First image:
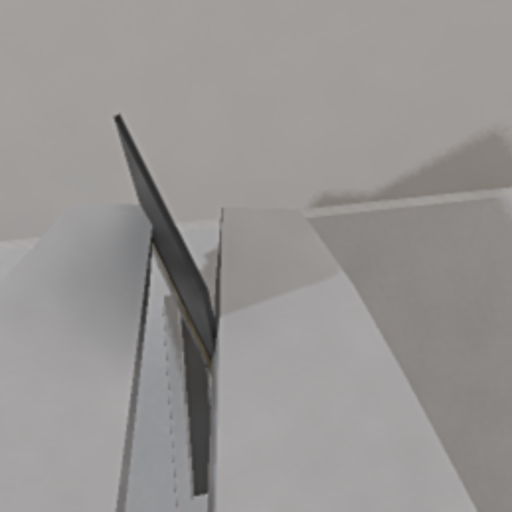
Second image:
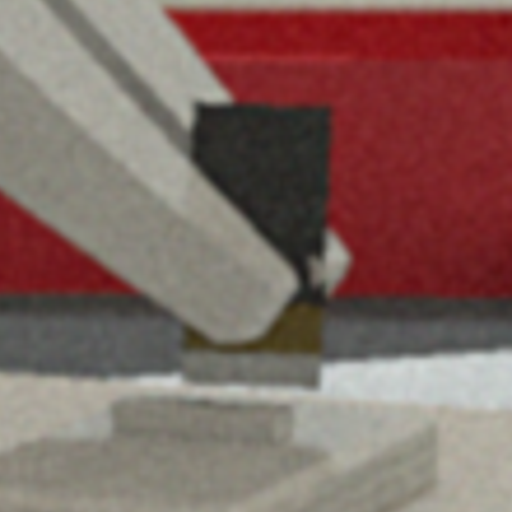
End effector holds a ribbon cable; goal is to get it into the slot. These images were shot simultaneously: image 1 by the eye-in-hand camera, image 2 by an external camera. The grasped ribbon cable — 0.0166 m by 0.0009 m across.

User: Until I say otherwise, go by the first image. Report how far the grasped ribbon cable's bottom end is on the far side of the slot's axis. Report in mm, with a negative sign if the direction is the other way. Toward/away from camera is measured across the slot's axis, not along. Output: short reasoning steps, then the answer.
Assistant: The first image: tip at (192, 327), slot at (199, 397)
The second image: tip at (250, 387), slot at (201, 402)
Let g be the gap along the axis, d the offset away from the first image's camera, and s the offset to the right in the first image
s ≈ -1.4 mm
In the first image it looks 6.4 mm out along the axis: 0.25 g + 0.97 d + 0.02 s = 6.4
In the second image it looks 1.8 mm out along the axis: 0.98 g - 0.1 d - 0.15 s = 1.8
Solving: g = 2.2 mm, d = 6.0 mm
Final answer: 6.0
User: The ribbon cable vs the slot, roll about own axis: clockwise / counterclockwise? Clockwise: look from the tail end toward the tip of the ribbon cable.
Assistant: counterclockwise
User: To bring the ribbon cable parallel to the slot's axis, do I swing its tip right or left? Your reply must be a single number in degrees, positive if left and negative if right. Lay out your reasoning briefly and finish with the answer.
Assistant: Tip at (192, 327)
30 mm back along its center line: (163, 217)
If it were straight, that would be at (203, 212)
The difference has a component of 39.3 px left
At about 12.58 px/mm, that's 39.3 / 12.58 = 3.1 mm
Its tail end leans asin(3.1 / 30) = 6° that way, so its tip points right
Final answer: 6
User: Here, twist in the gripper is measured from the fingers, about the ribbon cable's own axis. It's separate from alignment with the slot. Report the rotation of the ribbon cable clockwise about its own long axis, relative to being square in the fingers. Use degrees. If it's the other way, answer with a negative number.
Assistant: -29
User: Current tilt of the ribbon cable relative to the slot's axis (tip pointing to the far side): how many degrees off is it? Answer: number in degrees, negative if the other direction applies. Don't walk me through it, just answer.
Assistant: 1
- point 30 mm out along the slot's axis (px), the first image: (211, 296)
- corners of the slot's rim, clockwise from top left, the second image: (129, 399), (136, 395), (275, 406), (268, 409)
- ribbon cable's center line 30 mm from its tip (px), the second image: (261, 134)
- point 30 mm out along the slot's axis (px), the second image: (201, 153)
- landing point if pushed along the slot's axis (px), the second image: (250, 406)
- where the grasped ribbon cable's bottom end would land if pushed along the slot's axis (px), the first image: (192, 334)
